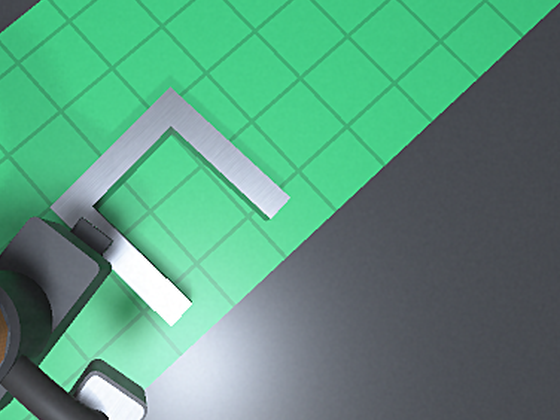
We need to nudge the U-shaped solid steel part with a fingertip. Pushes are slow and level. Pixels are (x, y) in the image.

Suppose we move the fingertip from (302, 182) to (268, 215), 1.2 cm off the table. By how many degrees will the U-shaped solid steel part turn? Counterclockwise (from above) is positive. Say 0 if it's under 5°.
-13
